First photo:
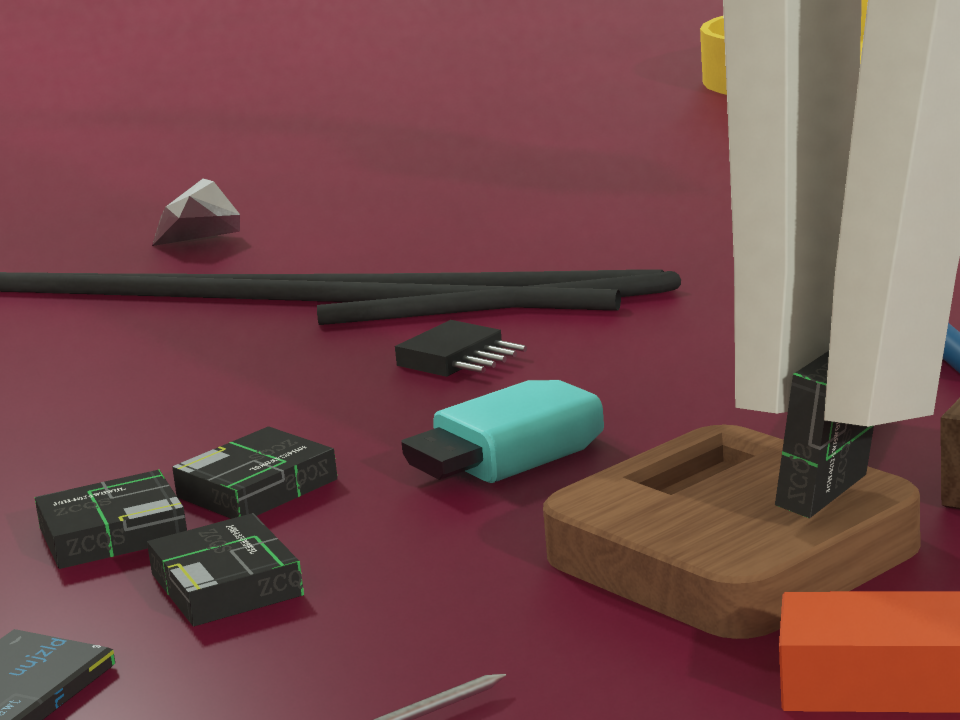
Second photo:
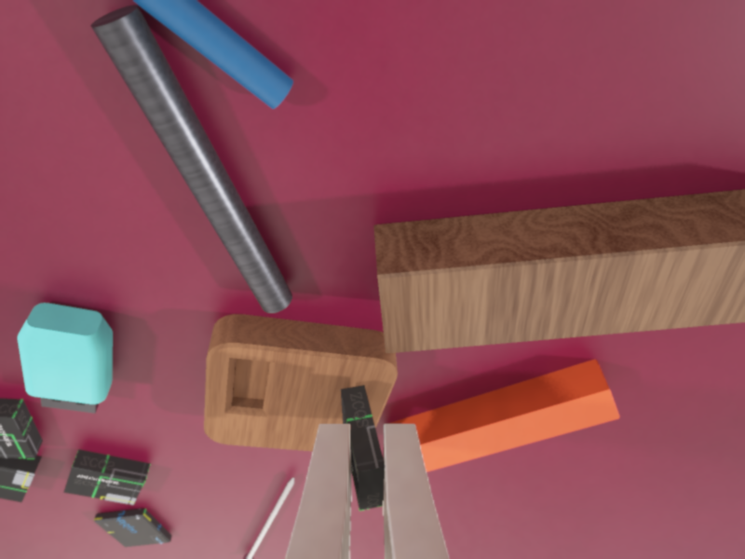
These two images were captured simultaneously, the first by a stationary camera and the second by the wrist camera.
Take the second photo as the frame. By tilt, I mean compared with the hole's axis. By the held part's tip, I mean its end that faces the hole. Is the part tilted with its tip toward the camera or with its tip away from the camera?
It's tilted 2° with its tip away from the camera.
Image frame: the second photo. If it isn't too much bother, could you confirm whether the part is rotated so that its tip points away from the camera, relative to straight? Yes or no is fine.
Yes
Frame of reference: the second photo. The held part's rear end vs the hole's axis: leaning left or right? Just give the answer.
Right
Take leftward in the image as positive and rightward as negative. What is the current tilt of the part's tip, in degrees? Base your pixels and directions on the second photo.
10°
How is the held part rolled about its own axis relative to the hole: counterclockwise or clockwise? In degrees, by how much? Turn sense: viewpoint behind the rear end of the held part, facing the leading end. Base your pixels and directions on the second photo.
13 degrees counterclockwise
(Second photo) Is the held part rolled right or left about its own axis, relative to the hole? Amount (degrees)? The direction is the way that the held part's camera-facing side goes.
13 degrees left
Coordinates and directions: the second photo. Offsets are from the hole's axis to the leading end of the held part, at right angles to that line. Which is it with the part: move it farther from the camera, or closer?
Move it closer to the camera, 3.1 mm.
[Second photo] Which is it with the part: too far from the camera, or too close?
Too far from the camera, 3.1 mm.
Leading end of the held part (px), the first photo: (821,490)
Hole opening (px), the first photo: (697,462)
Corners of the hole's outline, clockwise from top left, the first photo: (634,476), (722,437), (759,449), (671,489)
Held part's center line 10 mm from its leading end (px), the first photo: (829,435)
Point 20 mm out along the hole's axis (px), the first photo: (691,354)
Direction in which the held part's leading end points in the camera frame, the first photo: [-0.06, 0.90, 0.43]
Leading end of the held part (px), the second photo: (353,408)
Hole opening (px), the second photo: (249,389)
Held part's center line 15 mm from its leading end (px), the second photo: (364,458)
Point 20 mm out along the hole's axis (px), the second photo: (239,459)
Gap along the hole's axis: 2.8 mm
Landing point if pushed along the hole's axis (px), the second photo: (353,399)
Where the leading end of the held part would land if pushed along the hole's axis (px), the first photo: (821,506)
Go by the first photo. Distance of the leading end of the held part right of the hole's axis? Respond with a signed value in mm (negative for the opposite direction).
+20.3
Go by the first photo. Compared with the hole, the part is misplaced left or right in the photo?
Right
